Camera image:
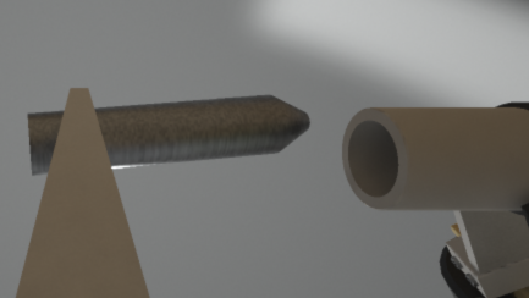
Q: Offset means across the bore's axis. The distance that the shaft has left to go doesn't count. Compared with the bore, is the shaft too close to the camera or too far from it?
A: Too far
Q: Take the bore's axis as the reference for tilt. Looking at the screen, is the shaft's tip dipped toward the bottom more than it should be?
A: No
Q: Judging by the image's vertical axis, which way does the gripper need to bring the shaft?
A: Down
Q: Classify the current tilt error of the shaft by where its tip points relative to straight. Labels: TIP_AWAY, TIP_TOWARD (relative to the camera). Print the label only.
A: TIP_AWAY
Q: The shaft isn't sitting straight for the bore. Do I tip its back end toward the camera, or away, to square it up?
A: Away
